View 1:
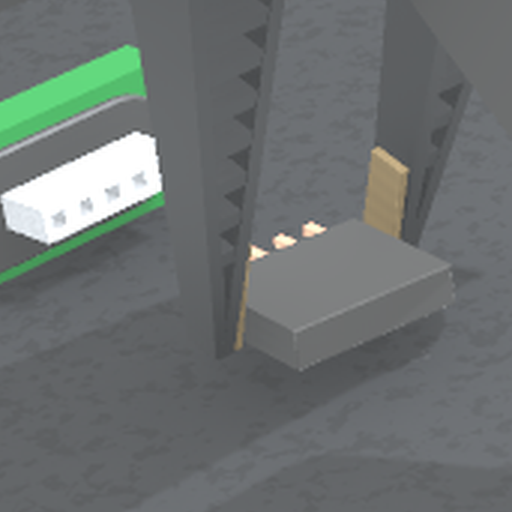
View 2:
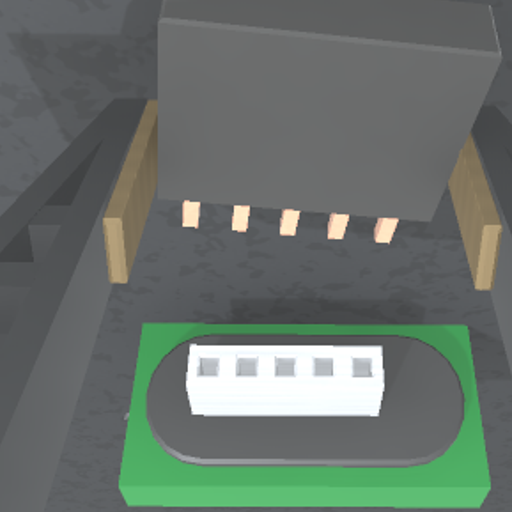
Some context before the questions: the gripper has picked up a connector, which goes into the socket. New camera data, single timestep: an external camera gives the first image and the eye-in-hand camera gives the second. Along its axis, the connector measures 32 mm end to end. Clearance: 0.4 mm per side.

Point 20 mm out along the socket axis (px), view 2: (284, 291)
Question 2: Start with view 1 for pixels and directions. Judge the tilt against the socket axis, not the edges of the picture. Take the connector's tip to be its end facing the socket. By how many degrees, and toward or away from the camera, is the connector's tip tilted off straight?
5 degrees, away from the camera.
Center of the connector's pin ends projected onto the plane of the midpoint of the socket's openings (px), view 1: (114, 204)
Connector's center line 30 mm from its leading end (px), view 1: (369, 314)
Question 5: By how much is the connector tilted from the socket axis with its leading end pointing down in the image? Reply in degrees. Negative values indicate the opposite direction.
-4
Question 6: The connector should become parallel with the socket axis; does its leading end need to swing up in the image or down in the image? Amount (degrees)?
Down, 4°
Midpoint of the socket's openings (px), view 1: (114, 194)
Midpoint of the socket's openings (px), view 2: (285, 365)
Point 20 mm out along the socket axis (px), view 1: (200, 225)
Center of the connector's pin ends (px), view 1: (249, 253)
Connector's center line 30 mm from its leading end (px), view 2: (330, 25)
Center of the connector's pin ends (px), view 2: (287, 228)
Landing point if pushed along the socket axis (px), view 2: (288, 354)
